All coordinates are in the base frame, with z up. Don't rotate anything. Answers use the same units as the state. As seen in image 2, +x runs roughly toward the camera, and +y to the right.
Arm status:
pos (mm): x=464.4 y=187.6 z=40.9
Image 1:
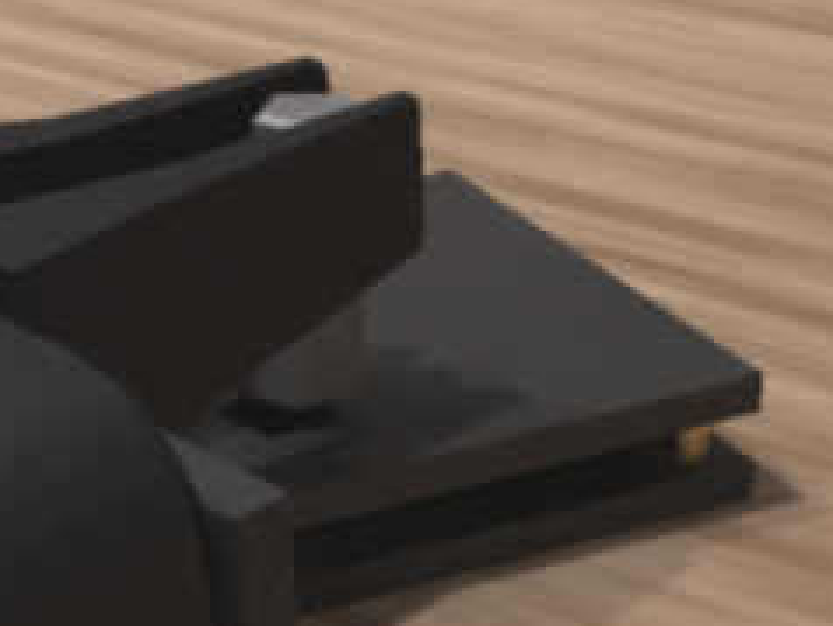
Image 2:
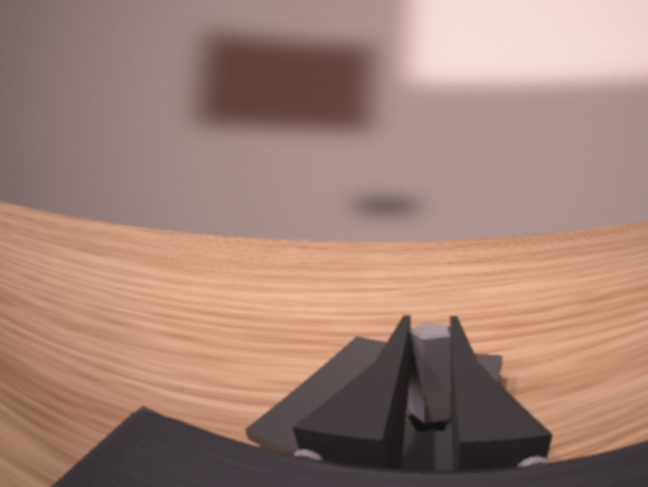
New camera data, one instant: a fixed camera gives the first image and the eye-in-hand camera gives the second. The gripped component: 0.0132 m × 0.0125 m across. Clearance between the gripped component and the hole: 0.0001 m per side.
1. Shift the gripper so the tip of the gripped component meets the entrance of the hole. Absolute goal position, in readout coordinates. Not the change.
x=465.6 y=187.0 z=39.3
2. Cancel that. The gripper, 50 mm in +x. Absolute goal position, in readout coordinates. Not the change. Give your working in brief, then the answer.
Now at x=464.4 y=187.6 z=40.9
Move by x=50.0 y=0.0 z=0.0
x: 464.4 + 50.0 = 514.4
y: 187.6 + 0.0 = 187.6
z: 40.9 + 0.0 = 40.9
=> x=514.4 y=187.6 z=40.9
